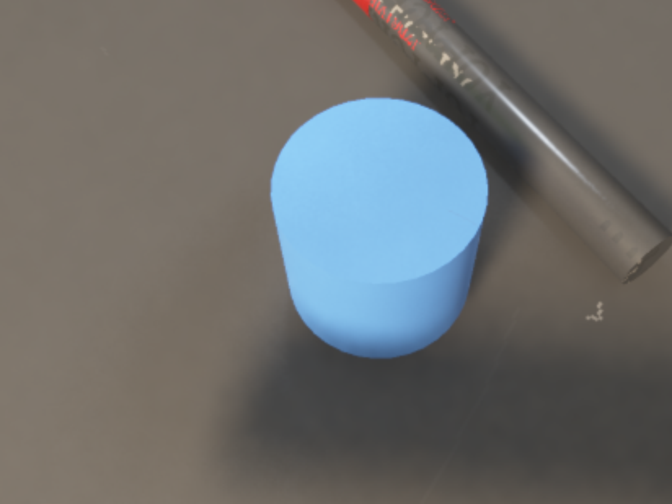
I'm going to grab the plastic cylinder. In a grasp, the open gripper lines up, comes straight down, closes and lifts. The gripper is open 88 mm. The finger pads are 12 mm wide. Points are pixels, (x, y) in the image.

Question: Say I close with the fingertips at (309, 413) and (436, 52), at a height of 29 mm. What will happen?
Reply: It's held firmly, and lifts cleanly.
